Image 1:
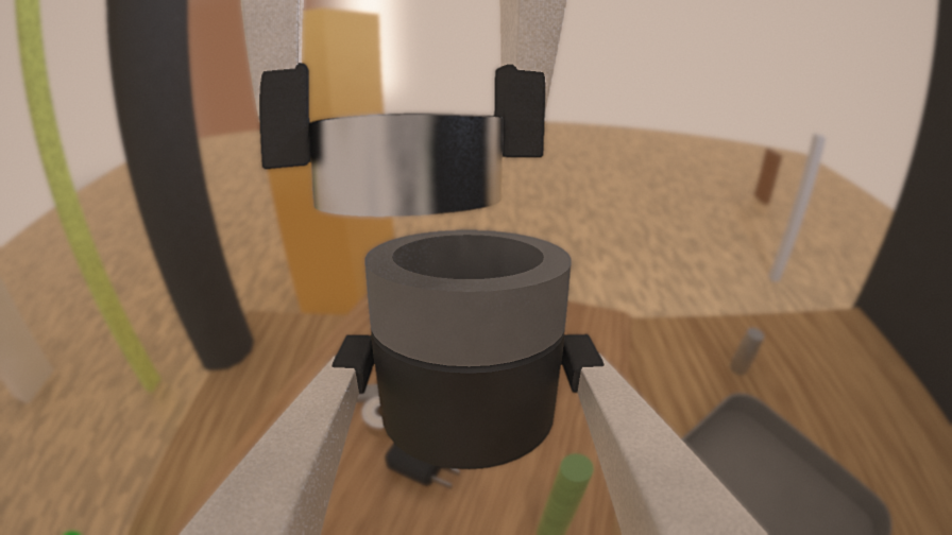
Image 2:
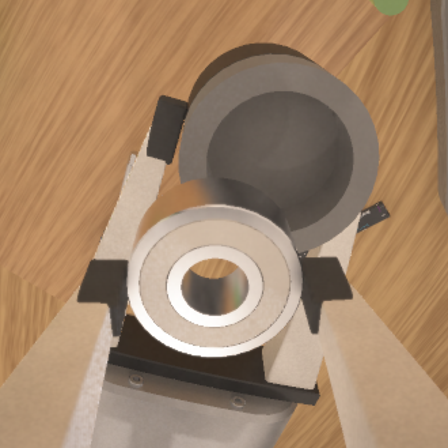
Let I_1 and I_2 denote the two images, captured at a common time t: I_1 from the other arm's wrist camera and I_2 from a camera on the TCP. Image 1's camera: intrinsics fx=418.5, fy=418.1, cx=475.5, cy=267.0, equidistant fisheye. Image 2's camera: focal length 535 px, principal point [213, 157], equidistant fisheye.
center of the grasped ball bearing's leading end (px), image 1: [407, 198]
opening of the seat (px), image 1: [468, 253]
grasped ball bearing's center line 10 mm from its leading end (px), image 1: [406, 143]
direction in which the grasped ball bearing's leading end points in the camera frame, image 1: [-0.01, 0.95, 0.31]
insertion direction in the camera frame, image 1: [-0.01, 0.95, 0.32]
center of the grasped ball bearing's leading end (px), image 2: [213, 252]
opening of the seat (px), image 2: [281, 165]
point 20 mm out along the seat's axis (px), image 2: [294, 197]
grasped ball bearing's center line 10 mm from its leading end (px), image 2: [214, 275]
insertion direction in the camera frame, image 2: [-0.01, -0.31, 0.95]
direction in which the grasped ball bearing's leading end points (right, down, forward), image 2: [-0.01, -0.30, 0.95]
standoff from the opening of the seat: 16 mm
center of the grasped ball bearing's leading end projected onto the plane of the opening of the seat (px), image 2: [213, 221]
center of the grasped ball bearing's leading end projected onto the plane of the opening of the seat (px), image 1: [410, 280]
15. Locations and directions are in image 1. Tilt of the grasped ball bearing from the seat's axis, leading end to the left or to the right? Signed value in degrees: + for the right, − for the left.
0
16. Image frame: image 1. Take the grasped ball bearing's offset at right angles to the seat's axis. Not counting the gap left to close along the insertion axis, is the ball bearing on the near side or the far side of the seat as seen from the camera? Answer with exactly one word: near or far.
near
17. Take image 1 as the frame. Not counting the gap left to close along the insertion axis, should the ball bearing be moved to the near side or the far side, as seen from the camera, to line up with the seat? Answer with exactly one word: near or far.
far
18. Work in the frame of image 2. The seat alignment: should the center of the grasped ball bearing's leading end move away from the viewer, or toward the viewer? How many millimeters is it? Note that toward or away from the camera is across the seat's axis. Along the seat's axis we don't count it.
toward, 11 mm
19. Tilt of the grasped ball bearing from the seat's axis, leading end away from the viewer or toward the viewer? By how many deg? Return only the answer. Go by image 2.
0°
